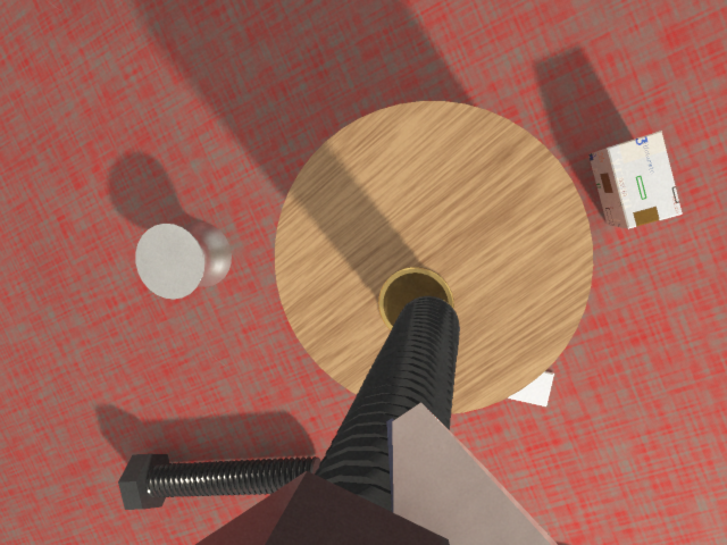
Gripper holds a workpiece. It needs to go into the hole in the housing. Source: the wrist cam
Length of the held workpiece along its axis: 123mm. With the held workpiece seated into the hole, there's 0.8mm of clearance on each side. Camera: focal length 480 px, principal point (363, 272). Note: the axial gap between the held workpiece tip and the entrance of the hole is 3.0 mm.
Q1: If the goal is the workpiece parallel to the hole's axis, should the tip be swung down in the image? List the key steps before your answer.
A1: Tip at (429, 324)
50 mm back along its center line: (409, 390)
If it were straight, that would be at (411, 381)
The difference has a component of 9.0 px down in the image
At about 4.26 px/mm, that's 9.0 / 4.26 = 2.1 mm
Its tail end leans asin(2.1 / 50) = 2° that way, so its tip points up in the image
Answer: Yes
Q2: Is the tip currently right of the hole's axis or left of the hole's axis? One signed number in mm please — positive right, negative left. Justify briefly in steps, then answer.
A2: Tip at (429, 324), hole at (415, 304)
Gap along the axis ≈ 3.0 mm
Pushed straight in, it lands at (429, 321)
Its miss has a component of 14.9 px right
Scale that way ≈ 3.05 px/mm
Offset = 14.9 / 3.05 = 4.9 mm
Answer: 4.9
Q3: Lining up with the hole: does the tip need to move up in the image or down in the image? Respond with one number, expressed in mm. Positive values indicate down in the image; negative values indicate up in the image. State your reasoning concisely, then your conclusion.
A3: Tip at (429, 324), hole at (415, 304)
Gap along the axis ≈ 3.0 mm
Pushed straight in, it lands at (429, 321)
Its miss has a component of 16.2 px down in the image
Scale that way ≈ 2.96 px/mm
Offset = 16.2 / 2.96 = 5.5 mm
Answer: -5.5
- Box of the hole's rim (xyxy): [383, 272, 448, 336]
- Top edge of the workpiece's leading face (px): (429, 297)
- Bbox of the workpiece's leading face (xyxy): [401, 297, 457, 350]
